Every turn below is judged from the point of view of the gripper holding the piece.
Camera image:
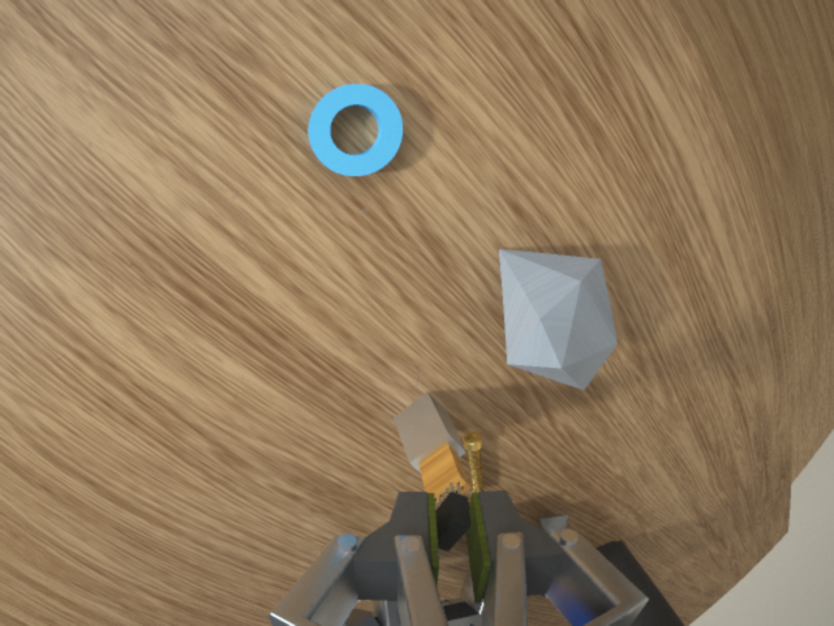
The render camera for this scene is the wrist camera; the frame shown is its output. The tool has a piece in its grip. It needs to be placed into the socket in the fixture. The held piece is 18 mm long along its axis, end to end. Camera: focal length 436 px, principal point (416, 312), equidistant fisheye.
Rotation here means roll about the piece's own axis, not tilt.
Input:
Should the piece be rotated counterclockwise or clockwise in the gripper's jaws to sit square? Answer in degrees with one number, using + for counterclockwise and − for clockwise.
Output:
25
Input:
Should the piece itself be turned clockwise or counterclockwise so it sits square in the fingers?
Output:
counterclockwise
